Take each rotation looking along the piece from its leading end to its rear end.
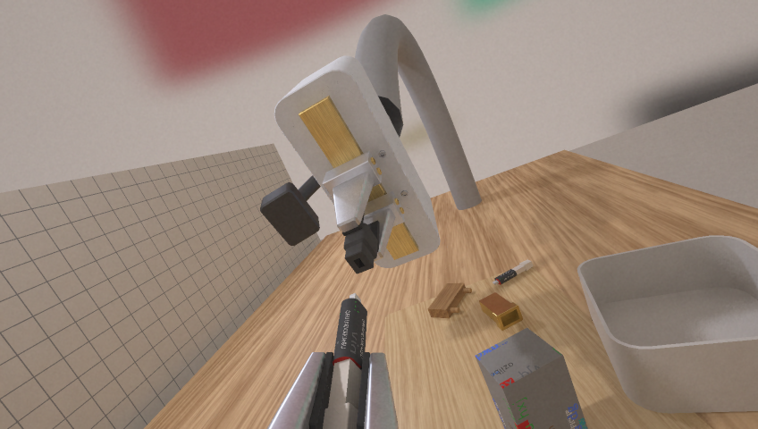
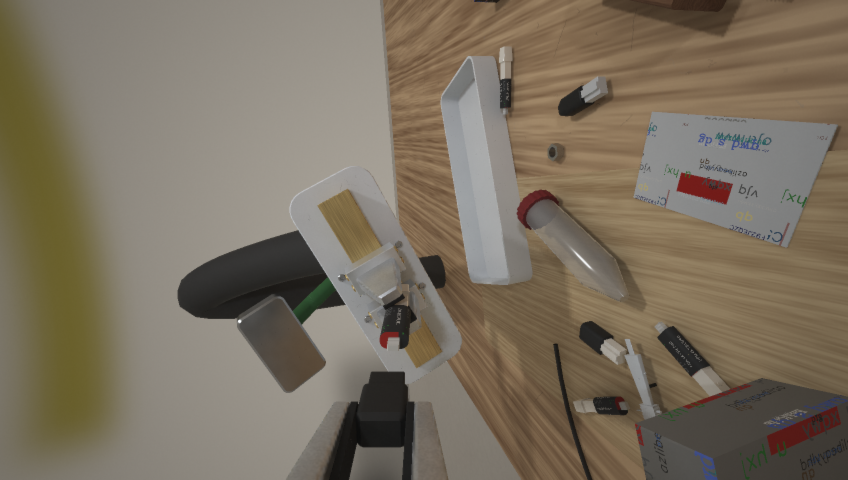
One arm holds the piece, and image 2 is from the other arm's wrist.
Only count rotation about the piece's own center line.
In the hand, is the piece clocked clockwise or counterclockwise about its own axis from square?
Clockwise
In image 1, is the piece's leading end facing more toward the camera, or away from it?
Away
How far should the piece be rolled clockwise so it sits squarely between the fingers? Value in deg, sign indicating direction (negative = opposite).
-28
